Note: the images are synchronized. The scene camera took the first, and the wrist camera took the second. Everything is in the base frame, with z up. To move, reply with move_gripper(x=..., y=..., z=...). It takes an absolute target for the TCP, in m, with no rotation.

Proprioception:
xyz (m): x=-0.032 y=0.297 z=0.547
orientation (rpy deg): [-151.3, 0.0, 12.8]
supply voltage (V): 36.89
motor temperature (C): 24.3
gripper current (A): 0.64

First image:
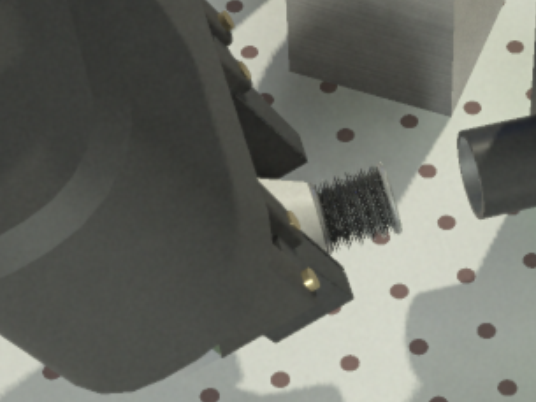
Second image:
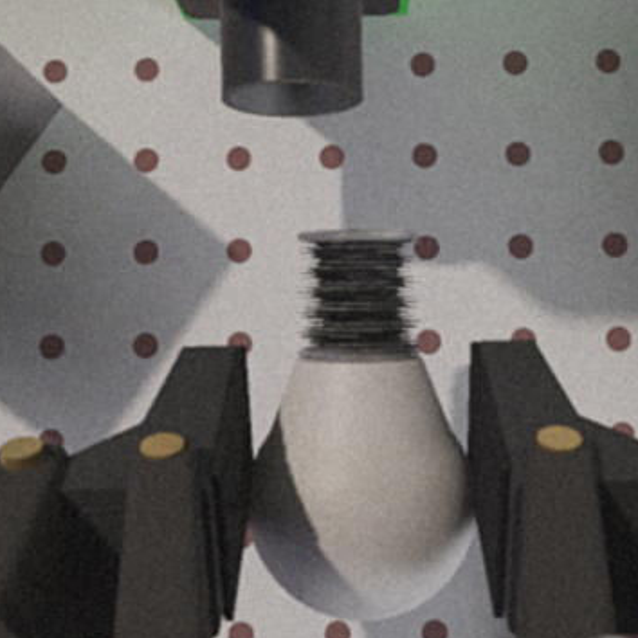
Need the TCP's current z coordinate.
0.547
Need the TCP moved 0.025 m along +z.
move_gripper(x=-0.032, y=0.297, z=0.572)
